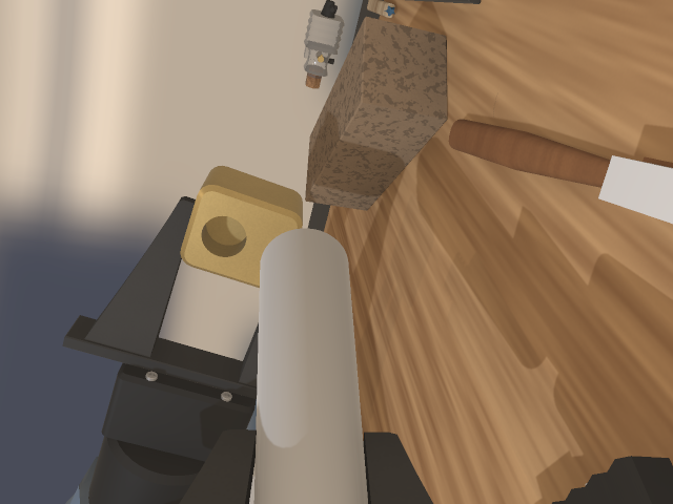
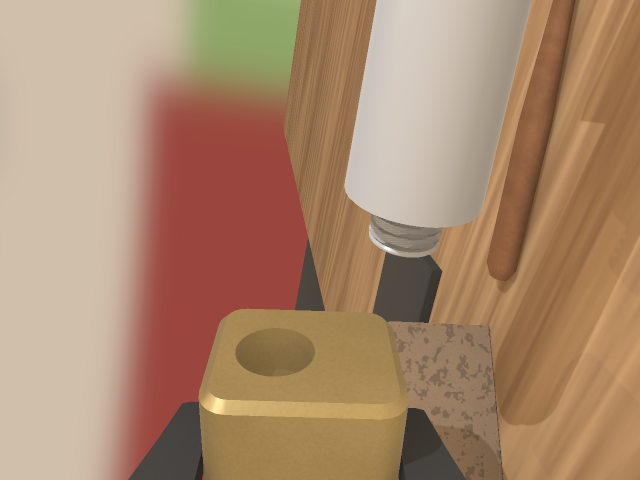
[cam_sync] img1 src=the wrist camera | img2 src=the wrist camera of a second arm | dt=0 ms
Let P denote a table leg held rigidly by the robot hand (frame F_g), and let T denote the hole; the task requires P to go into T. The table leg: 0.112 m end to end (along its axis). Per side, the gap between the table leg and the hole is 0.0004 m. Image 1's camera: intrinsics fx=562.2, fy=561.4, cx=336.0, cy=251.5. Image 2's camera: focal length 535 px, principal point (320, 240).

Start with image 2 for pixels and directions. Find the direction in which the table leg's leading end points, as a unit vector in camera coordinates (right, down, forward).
[-0.10, 0.85, 0.51]
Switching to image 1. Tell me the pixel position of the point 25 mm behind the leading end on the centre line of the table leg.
(305, 290)
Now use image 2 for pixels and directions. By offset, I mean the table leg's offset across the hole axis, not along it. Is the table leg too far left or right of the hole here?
right
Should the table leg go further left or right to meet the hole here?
left
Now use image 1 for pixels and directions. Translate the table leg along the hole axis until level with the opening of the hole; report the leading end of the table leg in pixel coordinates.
(304, 227)
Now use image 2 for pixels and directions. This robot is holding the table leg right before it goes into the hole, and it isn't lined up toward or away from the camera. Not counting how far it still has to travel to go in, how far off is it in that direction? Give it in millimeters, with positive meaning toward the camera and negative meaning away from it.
-16 mm
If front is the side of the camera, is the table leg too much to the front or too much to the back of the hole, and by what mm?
Too much to the back, 16 mm.
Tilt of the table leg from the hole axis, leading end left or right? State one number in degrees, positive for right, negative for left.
-4
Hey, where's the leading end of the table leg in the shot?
(403, 239)
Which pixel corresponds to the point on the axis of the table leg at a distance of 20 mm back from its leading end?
(420, 154)
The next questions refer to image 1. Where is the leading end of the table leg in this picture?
(304, 249)
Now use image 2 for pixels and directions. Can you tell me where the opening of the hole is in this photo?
(275, 350)
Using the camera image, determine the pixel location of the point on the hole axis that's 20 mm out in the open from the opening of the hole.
(275, 267)
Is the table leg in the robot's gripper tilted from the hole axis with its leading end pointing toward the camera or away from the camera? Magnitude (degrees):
away, 6°
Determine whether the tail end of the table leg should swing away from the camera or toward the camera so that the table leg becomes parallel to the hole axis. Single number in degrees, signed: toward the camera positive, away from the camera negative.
-6
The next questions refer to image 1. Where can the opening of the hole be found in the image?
(224, 236)
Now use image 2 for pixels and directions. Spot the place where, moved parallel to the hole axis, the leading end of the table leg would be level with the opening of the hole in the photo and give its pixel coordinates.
(393, 318)
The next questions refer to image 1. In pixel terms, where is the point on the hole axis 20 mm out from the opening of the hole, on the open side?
(216, 259)
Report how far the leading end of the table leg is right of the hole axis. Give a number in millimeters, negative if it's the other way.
29
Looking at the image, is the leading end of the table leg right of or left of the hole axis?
right
